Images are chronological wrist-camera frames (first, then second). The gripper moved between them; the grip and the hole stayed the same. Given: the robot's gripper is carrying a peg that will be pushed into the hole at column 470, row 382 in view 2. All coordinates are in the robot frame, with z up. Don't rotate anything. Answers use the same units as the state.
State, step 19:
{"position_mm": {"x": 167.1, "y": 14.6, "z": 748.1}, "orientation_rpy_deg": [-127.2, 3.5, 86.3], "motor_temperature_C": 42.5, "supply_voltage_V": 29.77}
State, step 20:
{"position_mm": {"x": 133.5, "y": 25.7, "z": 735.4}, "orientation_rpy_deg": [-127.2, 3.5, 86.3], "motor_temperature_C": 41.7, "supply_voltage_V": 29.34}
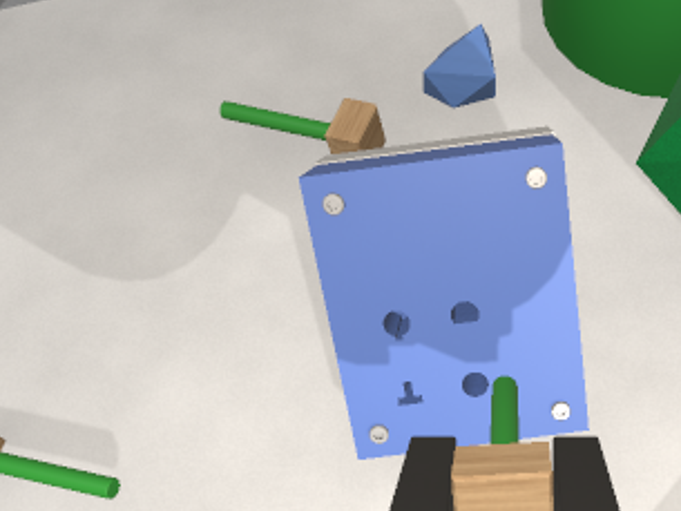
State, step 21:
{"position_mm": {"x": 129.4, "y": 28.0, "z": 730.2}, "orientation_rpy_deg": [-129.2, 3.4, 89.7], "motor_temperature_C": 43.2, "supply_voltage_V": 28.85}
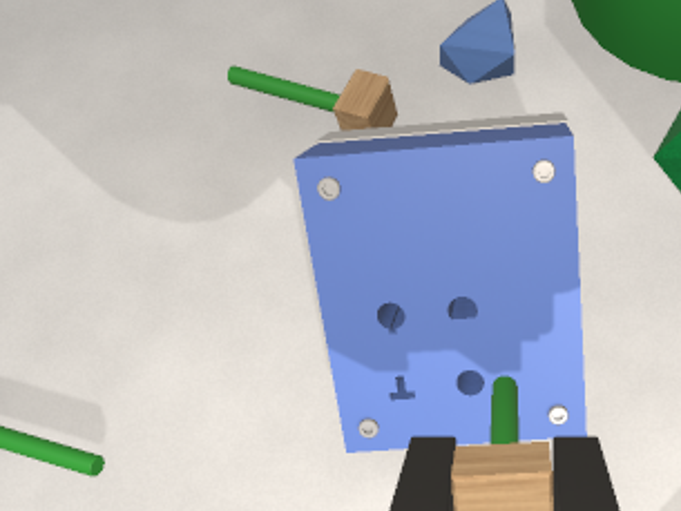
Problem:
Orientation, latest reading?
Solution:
[-129.2, 3.4, 89.7]
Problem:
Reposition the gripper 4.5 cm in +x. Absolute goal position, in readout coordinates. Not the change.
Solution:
{"x": 174.4, "y": 28.0, "z": 730.2}
